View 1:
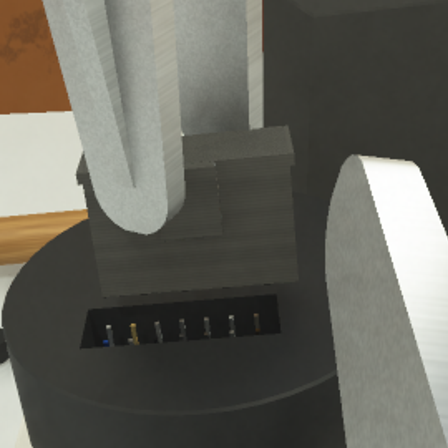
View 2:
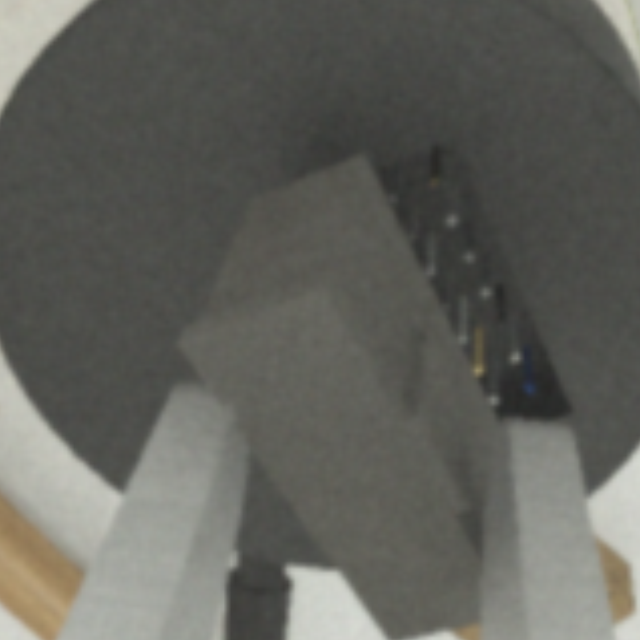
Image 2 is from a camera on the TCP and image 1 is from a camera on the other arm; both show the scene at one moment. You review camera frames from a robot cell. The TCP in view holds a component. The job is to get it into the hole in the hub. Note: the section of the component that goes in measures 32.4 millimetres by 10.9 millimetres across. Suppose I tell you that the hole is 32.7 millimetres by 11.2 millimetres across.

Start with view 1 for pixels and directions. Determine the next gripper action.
Shift the component 4 mm left and 6 mm to the near side. Then slide it straight in.
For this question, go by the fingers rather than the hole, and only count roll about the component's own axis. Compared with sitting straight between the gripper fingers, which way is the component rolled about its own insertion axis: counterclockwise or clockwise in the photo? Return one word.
counterclockwise
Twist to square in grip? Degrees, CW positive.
+31°
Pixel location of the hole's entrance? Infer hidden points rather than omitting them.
(180,320)
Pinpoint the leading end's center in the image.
(199,273)
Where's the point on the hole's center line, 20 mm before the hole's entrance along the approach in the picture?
(164,215)
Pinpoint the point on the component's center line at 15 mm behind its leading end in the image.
(190,194)
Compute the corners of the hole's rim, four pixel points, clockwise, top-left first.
(88,309), (276,293), (281,333), (79,348)
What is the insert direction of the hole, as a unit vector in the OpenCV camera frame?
[0.13, 0.90, 0.41]
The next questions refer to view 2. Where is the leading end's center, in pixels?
(389,325)
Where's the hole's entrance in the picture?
(465,308)
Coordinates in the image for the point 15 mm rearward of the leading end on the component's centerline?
(372,425)
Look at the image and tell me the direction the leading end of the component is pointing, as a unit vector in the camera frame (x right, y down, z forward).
[0.07, -0.63, 0.77]
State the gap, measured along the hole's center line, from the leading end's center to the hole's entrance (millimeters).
5
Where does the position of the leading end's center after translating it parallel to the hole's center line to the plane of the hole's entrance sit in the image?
(392,297)
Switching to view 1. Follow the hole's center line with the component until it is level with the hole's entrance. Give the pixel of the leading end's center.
(203,298)
